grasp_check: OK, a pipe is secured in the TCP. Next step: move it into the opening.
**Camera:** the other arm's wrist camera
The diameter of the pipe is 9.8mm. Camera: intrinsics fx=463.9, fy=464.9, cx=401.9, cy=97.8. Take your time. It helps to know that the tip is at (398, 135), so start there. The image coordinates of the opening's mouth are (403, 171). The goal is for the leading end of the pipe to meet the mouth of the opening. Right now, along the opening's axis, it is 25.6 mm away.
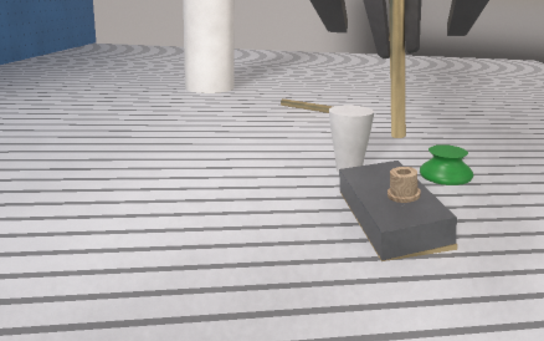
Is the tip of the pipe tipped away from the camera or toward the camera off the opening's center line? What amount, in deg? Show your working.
If it were straight, the pipe would be seen about 72° from end-on
It's seen about 72° from end-on
Its rear end leans 72 - 72 = 0°
Answer: 0°
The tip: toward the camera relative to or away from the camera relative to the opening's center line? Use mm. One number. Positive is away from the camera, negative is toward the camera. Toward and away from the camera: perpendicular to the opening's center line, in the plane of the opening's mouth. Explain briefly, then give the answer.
Tip at (398, 135), opening at (403, 171)
Gap along the axis ≈ 25.6 mm
Pushed straight in, it lands at (399, 171)
Its miss has a component of 0.4 px away from the camera
Scale that way ≈ 0.58 px/mm
Offset = 0.4 / 0.58 = 0.7 mm
Answer: 0.7
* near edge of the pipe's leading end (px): (398, 138)
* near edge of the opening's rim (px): (403, 174)
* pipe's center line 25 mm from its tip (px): (398, 99)
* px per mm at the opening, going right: 1.5
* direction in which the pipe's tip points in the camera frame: [0.01, 0.97, 0.24]
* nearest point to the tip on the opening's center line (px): (403, 136)
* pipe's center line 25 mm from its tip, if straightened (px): (398, 99)
